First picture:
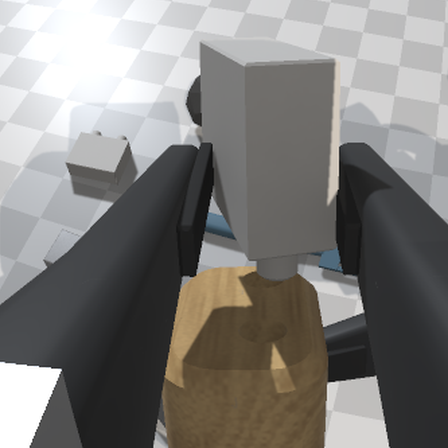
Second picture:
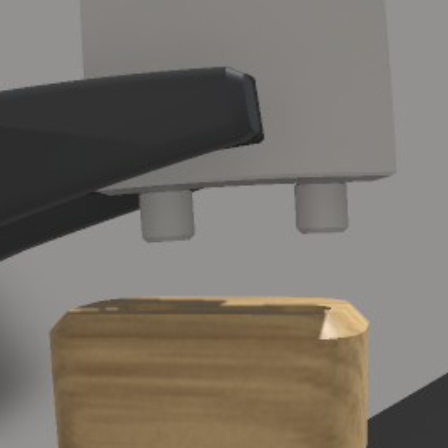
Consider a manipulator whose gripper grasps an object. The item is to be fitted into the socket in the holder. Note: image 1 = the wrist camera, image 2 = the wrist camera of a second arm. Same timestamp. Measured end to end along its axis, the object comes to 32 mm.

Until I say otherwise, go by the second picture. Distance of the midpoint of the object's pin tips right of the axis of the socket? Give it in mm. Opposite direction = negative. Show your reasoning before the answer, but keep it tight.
Leading end at [246, 236], socket at [224, 307]
Gap along the axis ≈ 8.2 mm
Pushed straight in, it lands at [247, 307]
Its miss has a component of 22.6 px right
Scale that way ≈ 8.68 px/mm
Offset = 22.6 / 8.68 = 2.6 mm
Answer: 2.6

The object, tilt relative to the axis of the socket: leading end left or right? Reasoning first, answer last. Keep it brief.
Leading end at [246, 236]
20 mm back along its center line: [235, 65]
If it were straight, that would be at [242, 64]
The difference has a component of 6.6 px left
At about 8.88 px/mm, that's 6.6 / 8.88 = 0.7 mm
Its rear end leans asin(0.7 / 20) = 2° that way, so its leading end points right
Answer: Right

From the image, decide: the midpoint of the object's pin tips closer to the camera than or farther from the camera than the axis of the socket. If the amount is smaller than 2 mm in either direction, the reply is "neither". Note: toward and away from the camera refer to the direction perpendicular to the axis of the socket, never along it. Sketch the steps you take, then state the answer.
The second picture: leading end at [246, 236], socket at [224, 307]
The first picture: leading end at [261, 249], socket at [263, 302]
Let g be the gap along the axis, d the offset away from the second picture's camera, and s the offset to the right in the second picture
s ≈ 2.6 mm
In the second picture it looks 8.1 mm out along the axis: 0.99 g + 0.11 d = 8.1
In the first picture it looks -0.1 mm across the axis (right is positive): -0.97 d - 0.23 s = -0.1
Solving: g = 8.2 mm, d = -0.5 mm
Answer: neither

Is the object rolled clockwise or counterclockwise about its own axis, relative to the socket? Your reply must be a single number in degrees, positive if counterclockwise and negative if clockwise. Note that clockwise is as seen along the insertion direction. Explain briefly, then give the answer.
Across its leading end, its midline runs from [143, 243] to [347, 232]
Matched to the socket, that would run from [149, 242] to [348, 232]
So it's rolled about 16° counterclockwise
Answer: 16

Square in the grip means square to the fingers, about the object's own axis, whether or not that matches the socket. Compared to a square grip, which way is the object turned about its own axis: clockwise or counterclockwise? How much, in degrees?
Counterclockwise, 16°
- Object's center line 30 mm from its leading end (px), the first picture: [258, 58]
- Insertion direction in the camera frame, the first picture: [0.01, 0.99, 0.13]
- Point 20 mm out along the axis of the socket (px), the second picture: [220, 134]
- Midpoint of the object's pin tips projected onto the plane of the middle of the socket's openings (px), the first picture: [262, 295]

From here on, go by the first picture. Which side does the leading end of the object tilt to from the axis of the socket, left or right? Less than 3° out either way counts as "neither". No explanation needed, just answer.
neither

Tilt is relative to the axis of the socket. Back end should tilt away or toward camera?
away

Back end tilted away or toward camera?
toward
